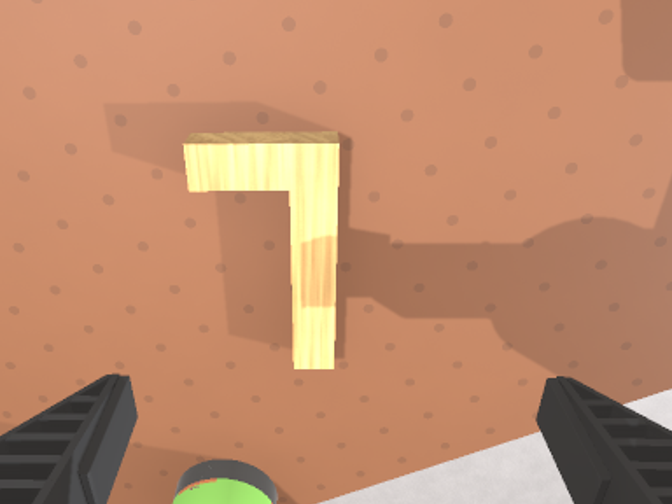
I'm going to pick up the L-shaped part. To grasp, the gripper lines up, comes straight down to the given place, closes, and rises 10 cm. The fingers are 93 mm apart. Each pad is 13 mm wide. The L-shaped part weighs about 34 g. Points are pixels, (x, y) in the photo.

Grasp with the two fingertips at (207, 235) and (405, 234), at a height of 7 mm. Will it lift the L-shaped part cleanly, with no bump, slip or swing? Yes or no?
Yes
